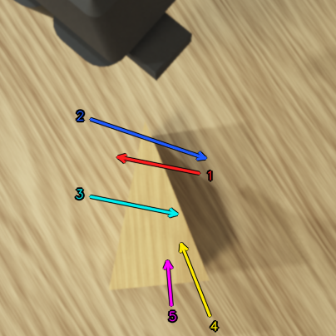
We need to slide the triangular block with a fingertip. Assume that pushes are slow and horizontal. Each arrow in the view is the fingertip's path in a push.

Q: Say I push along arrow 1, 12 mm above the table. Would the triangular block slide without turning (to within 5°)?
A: No
